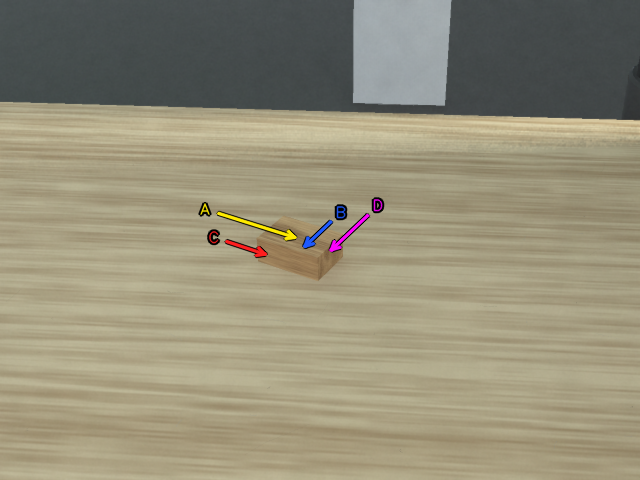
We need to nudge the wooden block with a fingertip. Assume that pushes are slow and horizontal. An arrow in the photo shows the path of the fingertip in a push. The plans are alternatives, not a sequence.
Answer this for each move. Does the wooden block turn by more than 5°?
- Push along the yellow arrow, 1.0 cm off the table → Yes
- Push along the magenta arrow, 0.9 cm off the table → Yes
